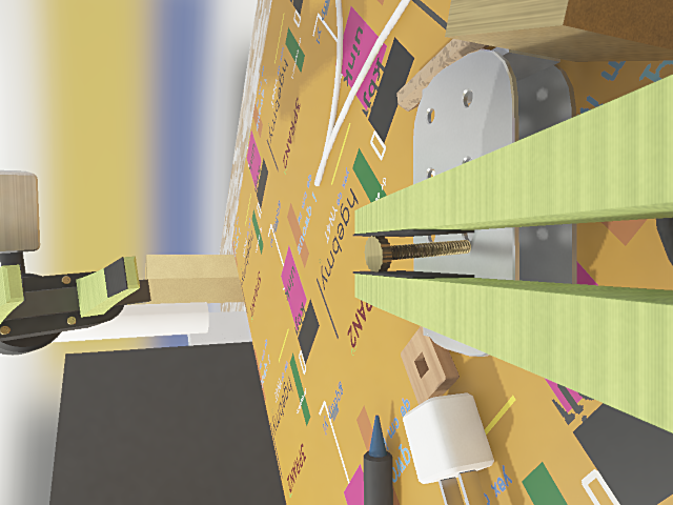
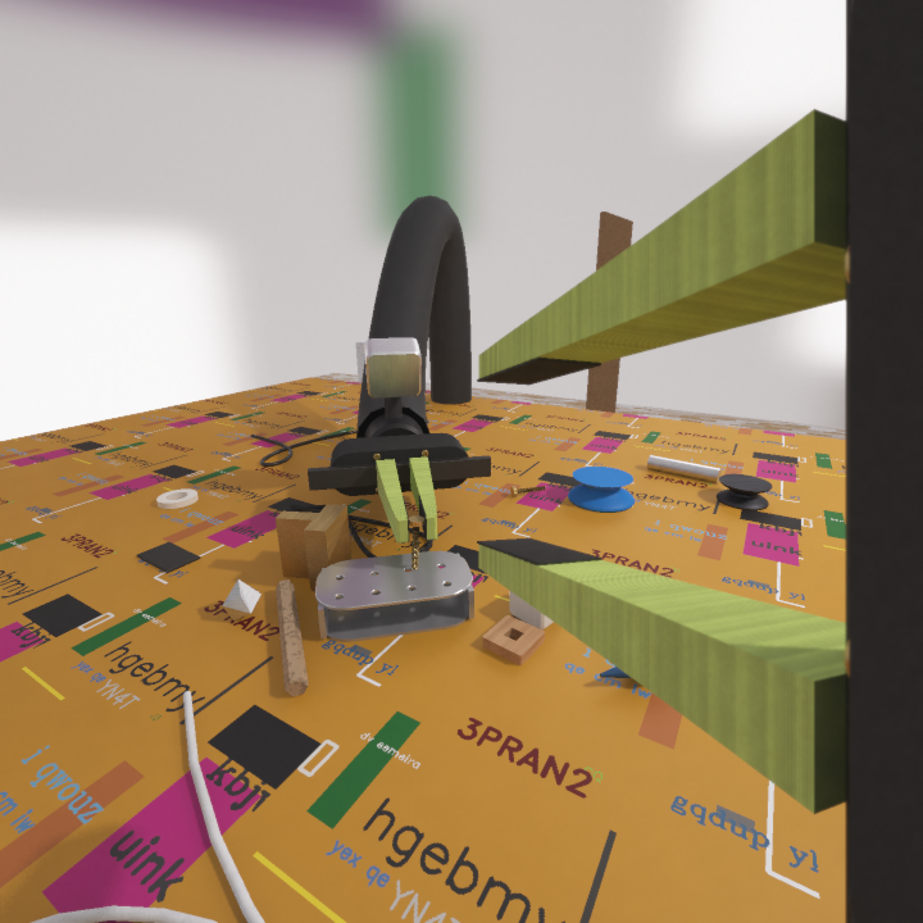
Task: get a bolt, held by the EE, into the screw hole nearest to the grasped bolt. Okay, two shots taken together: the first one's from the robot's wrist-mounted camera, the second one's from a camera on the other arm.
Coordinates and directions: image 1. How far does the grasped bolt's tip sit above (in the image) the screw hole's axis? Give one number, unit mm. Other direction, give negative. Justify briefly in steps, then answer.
Tip at (467, 246), screw hole at (467, 233)
Gap along the axis ≈ 0.3 mm
Pushed straight in, it lands at (467, 246)
Its miss has a component of 13.3 px toward the bottom of the picture
Scale that way ≈ 3.56 px/mm
Offset = 13.3 / 3.56 = 3.7 mm
So: -3.7
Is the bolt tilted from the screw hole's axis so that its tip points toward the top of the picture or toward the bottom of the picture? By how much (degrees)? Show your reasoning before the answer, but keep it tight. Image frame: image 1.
Tip at (467, 246)
30 mm back along its center line: (373, 254)
If it were straight, that would be at (370, 245)
The difference has a component of 8.4 px toward the bottom of the picture
At about 3.89 px/mm, that's 8.4 / 3.89 = 2.2 mm
Its rear end leans asin(2.2 / 30) = 4° that way, so its tip points toward the top of the picture
So: Up, 4°
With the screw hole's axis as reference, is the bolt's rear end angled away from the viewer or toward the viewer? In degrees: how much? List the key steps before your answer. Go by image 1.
Tip at (467, 246)
30 mm back along its center line: (373, 254)
If it were straight, that would be at (370, 245)
The difference has a component of 2.6 px toward the viewer
At about 1.72 px/mm, that's 2.6 / 1.72 = 1.5 mm
Its rear end leans asin(1.5 / 30) = 3° that way, so its tip points away from the viewer
So: Toward, 3°
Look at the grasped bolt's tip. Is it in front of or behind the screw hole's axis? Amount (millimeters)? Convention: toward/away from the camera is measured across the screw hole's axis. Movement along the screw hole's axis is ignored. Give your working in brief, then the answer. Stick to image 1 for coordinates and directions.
Image 1: tip at (467, 246), screw hole at (467, 233)
Image 2: tip at (414, 568), screw hole at (408, 569)
Let g be the gap along the axis, d the offset away from image 1's camera, and s the offset downward in image 1
s ≈ 3.7 mm
In image 1 it looks 0.0 mm out along the axis: 0.8 g + 0.6 d - 0.01 s = 0.0
In image 2 it looks 0.5 mm out along the axis: 0.86 g - 0.51 d + 0.02 s = 0.5
Solving: g = 0.3 mm, d = -0.3 mm
So: In front, 0.3 mm
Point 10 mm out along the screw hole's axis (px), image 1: (437, 232)
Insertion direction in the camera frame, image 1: [0.93, 0.00, 0.38]
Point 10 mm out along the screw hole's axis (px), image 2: (407, 554)
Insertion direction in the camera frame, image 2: [0.01, 0.94, 0.33]
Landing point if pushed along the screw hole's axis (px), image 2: (414, 568)
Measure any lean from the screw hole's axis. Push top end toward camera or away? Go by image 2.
toward
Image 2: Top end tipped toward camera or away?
away
